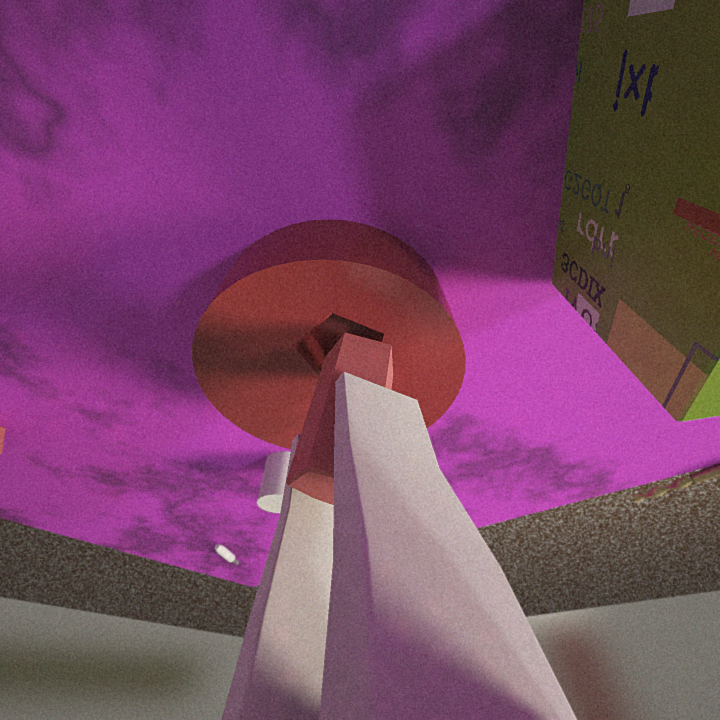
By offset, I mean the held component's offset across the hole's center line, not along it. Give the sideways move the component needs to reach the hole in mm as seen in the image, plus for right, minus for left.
-6.7 mm

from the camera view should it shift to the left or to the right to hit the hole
to the left

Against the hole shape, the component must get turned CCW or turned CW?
CW

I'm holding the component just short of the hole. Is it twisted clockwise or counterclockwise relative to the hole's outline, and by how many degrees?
Counterclockwise, 15 degrees.

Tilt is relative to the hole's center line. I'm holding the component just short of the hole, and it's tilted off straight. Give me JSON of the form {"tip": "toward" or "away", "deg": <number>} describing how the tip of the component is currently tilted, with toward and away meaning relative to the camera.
{"tip": "toward", "deg": 7}

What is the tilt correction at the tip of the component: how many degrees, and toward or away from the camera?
7° away from the camera

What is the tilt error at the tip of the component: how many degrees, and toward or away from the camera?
7° toward the camera

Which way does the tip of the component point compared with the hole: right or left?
Right
